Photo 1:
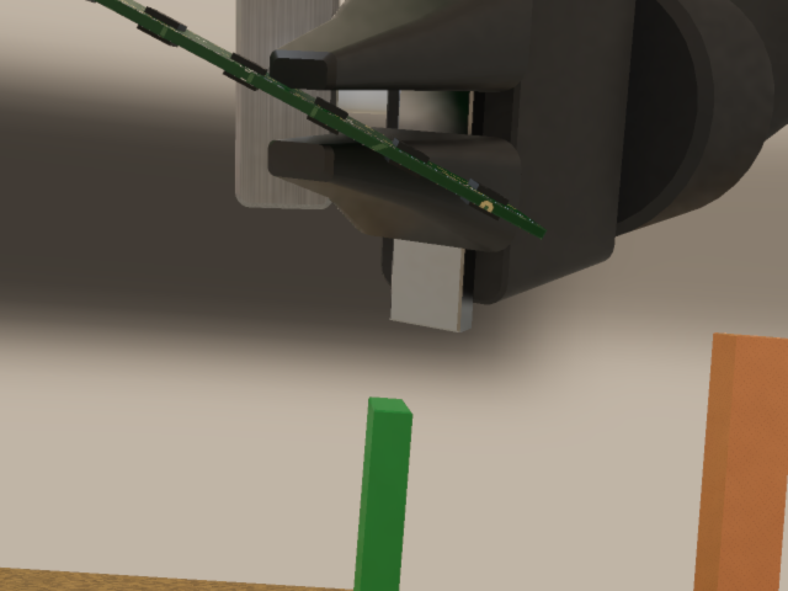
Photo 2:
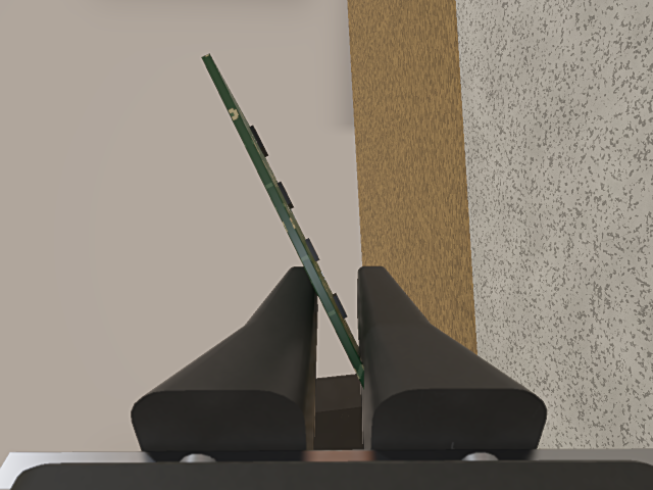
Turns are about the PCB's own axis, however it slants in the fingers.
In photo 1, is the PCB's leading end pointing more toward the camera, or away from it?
Toward
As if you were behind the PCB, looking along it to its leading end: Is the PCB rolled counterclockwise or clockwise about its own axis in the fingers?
Counterclockwise
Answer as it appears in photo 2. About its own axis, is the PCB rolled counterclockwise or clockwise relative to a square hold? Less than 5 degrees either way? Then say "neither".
Counterclockwise
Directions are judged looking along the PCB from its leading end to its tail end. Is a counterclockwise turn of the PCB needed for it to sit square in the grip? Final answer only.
Yes
